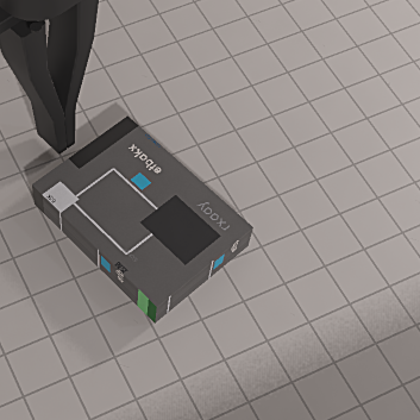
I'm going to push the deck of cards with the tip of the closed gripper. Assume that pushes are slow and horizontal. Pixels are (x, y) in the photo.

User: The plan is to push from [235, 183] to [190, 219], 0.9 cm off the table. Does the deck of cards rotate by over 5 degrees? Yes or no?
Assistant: Yes

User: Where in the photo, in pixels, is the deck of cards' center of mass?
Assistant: [140, 215]

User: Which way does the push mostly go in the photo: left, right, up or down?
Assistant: left
